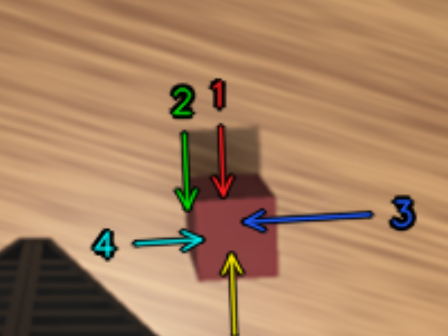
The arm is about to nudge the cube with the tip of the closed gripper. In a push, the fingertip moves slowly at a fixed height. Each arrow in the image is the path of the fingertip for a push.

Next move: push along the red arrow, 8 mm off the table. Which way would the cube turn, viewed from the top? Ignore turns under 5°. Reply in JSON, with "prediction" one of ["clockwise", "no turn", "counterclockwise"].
{"prediction": "no turn"}

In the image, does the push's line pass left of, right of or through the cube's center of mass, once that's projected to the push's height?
Through it

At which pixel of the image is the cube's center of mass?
[229, 224]

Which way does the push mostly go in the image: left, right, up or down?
down

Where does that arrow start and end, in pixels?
From [220, 126] to [223, 194]
